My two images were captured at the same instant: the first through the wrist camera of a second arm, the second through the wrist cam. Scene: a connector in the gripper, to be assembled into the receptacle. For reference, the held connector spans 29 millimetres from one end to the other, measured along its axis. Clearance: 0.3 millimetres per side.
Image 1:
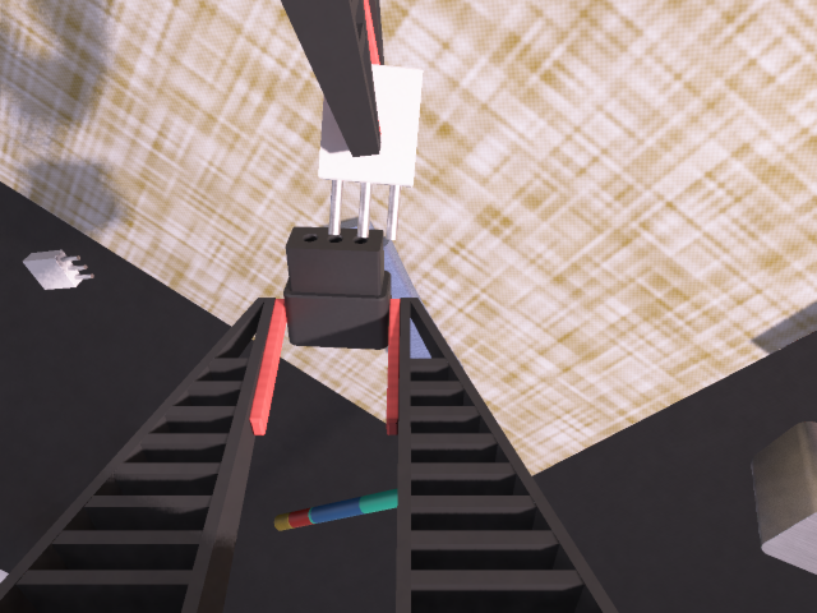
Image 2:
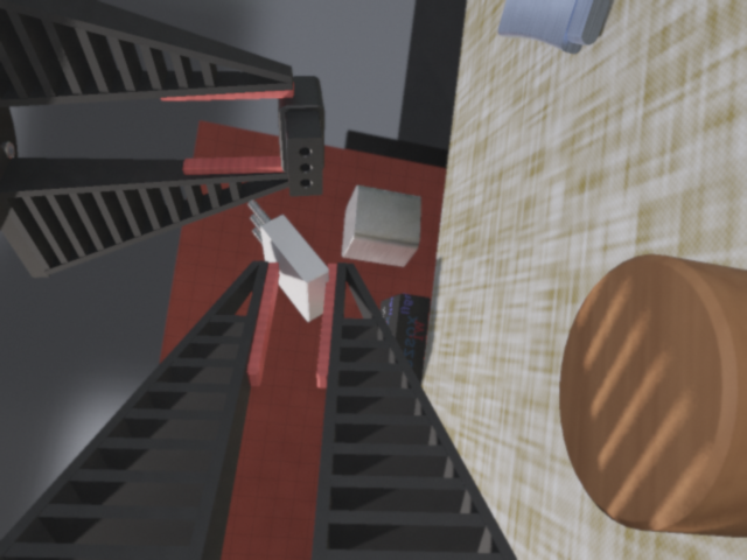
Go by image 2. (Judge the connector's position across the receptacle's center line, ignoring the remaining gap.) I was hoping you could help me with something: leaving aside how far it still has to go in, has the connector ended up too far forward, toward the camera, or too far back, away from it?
back

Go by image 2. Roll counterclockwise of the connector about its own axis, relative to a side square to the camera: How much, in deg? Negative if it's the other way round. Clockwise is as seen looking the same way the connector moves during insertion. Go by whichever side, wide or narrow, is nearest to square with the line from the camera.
-19.1

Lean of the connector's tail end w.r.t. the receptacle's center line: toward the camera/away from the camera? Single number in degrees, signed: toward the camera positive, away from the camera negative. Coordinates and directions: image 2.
-3.4

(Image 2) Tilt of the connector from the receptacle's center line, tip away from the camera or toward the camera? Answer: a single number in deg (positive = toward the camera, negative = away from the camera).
3.4

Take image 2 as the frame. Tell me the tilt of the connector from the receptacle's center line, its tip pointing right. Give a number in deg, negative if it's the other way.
-28.3

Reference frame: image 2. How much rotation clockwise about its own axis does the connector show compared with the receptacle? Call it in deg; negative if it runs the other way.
-2.5

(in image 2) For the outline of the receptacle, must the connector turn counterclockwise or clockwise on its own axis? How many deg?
Clockwise, 2.5°
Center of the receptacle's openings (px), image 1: (335, 238)
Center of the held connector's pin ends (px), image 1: (362, 237)
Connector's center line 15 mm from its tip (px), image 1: (369, 150)
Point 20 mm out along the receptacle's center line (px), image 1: (329, 144)
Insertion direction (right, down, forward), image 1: [-0.01, 0.81, 0.59]
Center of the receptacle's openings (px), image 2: (305, 168)
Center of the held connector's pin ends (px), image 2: (254, 216)
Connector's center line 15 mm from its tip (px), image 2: (286, 256)
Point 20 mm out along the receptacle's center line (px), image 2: (312, 225)
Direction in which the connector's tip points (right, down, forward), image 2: [-0.59, -0.68, 0.44]
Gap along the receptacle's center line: 8.6 mm
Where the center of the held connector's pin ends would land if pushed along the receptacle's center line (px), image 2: (253, 192)
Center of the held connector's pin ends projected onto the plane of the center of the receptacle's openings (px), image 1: (364, 277)
